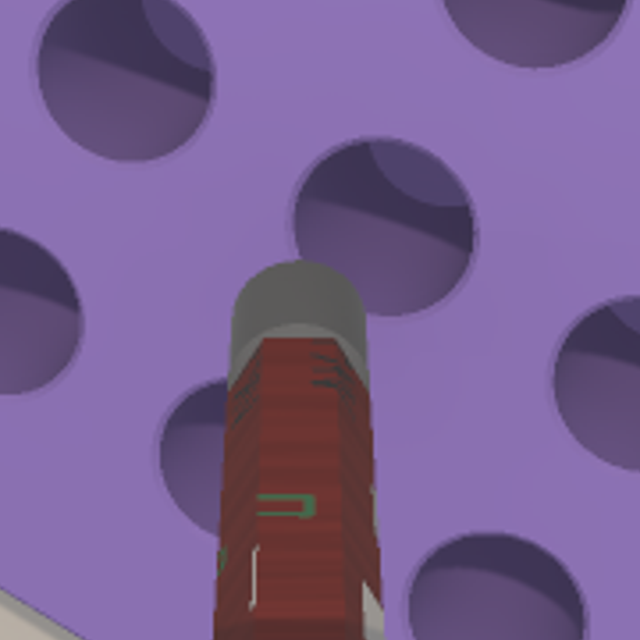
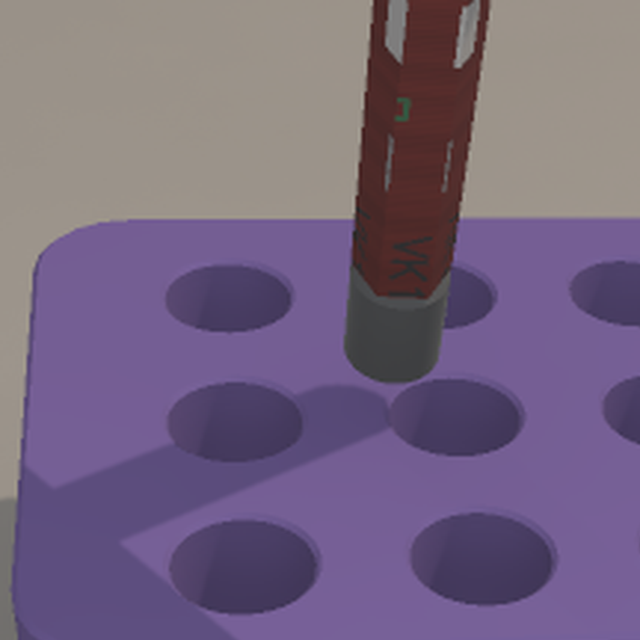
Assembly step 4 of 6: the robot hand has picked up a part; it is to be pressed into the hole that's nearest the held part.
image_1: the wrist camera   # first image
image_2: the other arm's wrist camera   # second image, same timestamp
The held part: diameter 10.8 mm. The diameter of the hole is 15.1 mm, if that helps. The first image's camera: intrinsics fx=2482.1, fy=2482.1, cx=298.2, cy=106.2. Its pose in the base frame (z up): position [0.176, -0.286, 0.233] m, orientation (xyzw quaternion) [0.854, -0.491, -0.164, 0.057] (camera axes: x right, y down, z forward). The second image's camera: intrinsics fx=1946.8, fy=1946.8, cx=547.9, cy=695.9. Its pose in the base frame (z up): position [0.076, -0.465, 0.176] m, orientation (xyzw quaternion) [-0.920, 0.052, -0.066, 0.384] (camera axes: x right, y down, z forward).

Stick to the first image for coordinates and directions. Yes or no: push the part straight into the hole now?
No. Swing the part's tail end 13 deg left and 5 deg up in the image, pivoting on its leading end. Shift the part 5.4 mm right and 5.4 mm up in the image. Then push it straight in.
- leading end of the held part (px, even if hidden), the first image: (298, 316)
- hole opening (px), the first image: (381, 231)
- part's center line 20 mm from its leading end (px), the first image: (298, 432)
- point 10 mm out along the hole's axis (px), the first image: (357, 270)
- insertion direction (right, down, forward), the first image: [0.22, -0.26, 0.94]
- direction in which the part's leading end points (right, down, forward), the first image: [0.00, -0.34, 0.94]
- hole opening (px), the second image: (454, 412)
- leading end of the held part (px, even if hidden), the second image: (391, 353)
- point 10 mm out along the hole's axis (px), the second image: (459, 339)
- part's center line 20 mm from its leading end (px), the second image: (406, 223)
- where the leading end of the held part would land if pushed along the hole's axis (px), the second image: (389, 402)
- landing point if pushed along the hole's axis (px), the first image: (317, 288)
